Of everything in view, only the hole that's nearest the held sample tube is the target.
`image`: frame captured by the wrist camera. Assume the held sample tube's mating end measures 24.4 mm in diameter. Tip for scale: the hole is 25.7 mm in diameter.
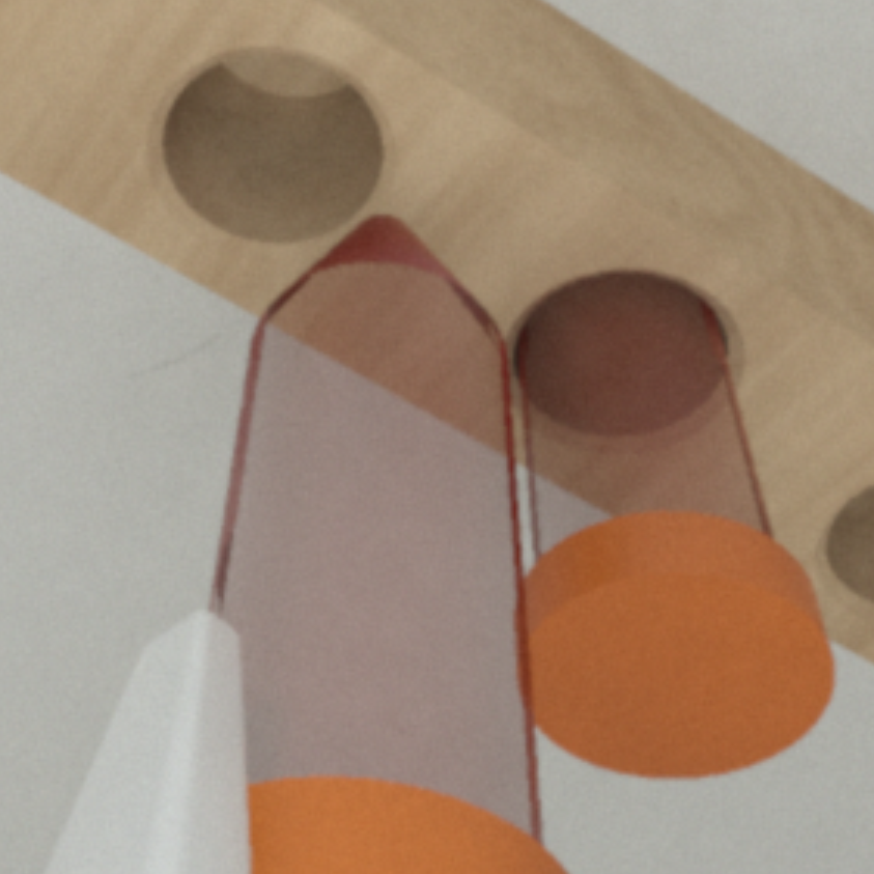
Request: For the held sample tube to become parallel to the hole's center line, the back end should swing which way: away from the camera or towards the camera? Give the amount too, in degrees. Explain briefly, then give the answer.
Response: If it were straight, the held sample tube would be seen about 34° from end-on
It's seen about 34° from end-on
Its back end leans 34 - 34 = 0°
Answer: 0 degrees

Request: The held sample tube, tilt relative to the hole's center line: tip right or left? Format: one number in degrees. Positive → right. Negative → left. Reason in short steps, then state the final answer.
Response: Tip at [382, 237]
50 mm back along its center line: [367, 593]
If it were straight, that would be at [365, 594]
The difference has a component of 1.5 px right
At about 12.8 px/mm, that's 1.5 / 12.8 = 0.1 mm
Its back end leans asin(0.1 / 50) = 0° that way
Answer: 0
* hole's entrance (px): [270, 159]
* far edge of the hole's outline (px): [263, 250]
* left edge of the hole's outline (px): [160, 147]
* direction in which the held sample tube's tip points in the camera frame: [0.11, -0.54, 0.84]
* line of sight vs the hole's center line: 32 degrees
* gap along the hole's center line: 13.7 mm
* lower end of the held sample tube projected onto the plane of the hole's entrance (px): [385, 170]
